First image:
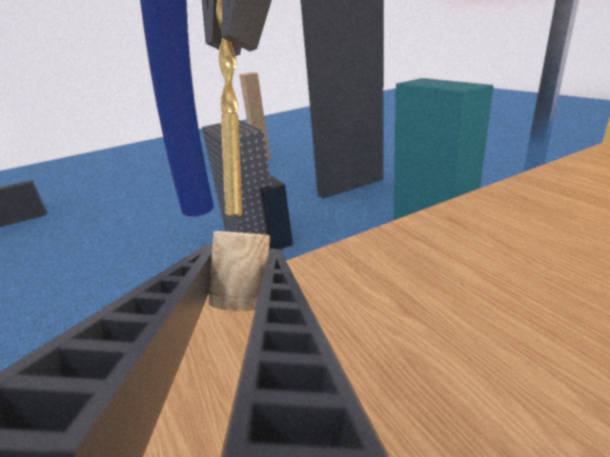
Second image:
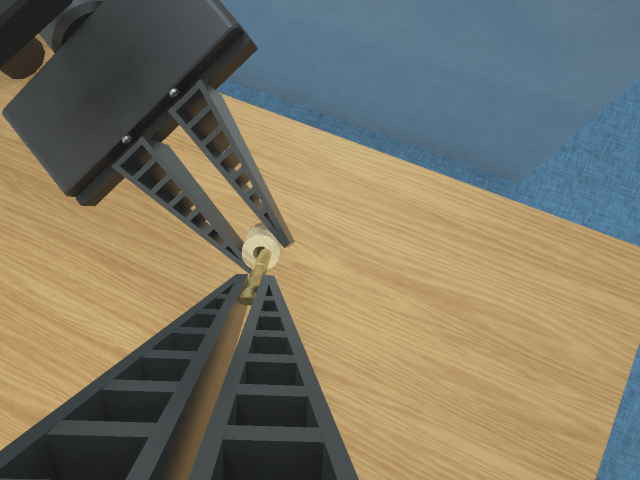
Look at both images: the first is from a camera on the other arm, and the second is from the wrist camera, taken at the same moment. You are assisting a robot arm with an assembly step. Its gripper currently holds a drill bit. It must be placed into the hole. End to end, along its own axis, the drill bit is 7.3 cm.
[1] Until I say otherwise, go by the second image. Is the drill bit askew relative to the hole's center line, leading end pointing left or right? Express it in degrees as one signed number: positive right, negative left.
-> 2
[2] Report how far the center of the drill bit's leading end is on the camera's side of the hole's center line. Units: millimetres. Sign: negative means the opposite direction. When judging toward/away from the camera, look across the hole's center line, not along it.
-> 2
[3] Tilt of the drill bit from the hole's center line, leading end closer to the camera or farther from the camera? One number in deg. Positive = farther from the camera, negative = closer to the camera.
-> 9
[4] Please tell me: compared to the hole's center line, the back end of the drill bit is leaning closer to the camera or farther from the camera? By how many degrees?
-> closer, 9°
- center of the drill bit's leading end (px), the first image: (233, 215)
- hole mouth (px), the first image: (242, 233)
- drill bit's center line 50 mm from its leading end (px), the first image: (227, 58)
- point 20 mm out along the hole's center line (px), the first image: (246, 173)
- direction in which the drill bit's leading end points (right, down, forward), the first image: [0.02, 0.99, 0.12]
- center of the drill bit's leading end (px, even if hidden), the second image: (265, 254)
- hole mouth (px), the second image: (260, 253)
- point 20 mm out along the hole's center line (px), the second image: (257, 269)
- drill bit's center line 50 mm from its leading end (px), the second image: (255, 281)
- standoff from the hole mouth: 6 mm
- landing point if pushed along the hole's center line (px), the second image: (266, 250)
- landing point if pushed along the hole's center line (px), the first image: (232, 232)
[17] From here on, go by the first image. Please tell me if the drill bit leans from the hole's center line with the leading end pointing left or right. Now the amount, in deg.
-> right, 7°
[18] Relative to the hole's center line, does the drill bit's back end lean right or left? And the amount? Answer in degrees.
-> left, 7°
